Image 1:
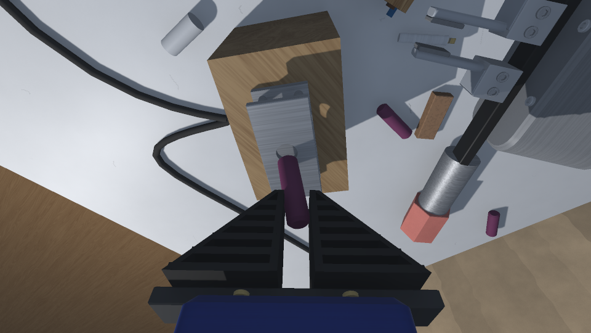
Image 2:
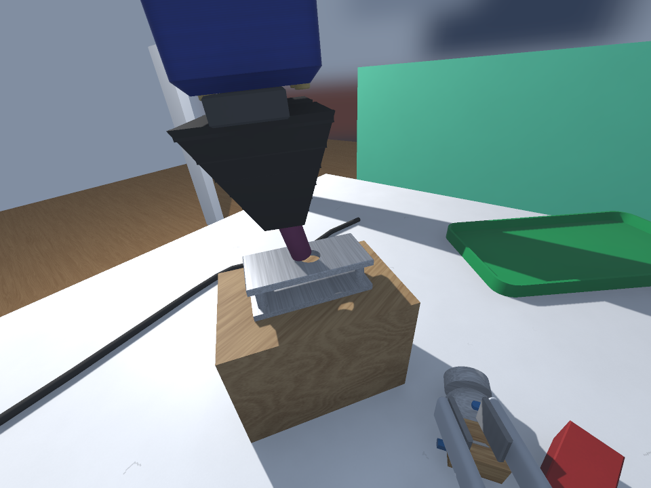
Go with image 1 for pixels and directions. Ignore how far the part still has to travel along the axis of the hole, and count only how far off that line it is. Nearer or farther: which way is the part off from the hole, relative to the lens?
Farther
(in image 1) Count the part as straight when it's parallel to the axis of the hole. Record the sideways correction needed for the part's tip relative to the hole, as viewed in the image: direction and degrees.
Right, 10°
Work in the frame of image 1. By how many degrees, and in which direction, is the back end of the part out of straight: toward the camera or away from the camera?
11°, away from the camera
